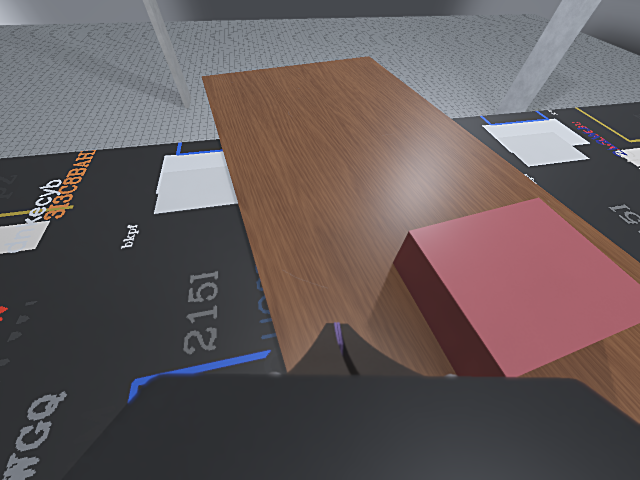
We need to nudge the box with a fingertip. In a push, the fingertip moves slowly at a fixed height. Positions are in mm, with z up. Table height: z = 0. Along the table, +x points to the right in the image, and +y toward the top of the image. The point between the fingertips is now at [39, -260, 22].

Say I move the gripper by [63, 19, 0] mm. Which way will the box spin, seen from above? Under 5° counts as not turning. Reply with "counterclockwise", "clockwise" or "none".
none

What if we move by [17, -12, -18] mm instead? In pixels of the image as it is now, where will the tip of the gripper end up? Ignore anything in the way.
[372, 369]

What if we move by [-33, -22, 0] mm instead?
[248, 392]
